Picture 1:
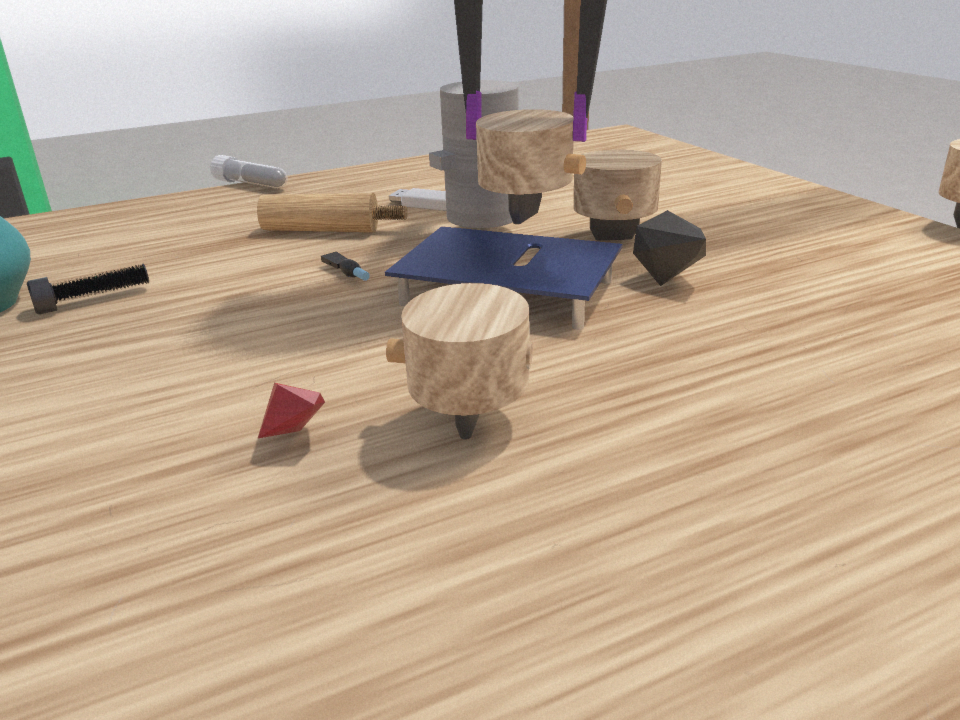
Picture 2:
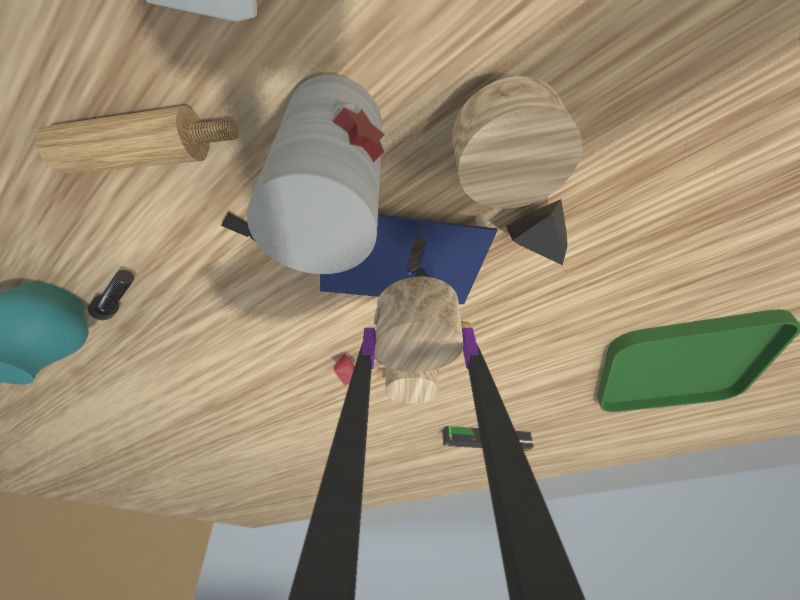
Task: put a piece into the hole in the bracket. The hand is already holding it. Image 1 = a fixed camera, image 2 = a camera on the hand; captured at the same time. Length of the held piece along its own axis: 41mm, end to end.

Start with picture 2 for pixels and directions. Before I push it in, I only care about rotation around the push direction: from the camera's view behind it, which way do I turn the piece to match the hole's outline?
Counterclockwise
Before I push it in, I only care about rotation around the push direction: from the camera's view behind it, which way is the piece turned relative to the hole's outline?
Clockwise
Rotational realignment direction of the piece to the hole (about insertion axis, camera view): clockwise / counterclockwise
counterclockwise
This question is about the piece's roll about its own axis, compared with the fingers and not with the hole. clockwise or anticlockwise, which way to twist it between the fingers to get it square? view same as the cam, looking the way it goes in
anticlockwise
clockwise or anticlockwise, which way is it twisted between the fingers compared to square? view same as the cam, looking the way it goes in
clockwise
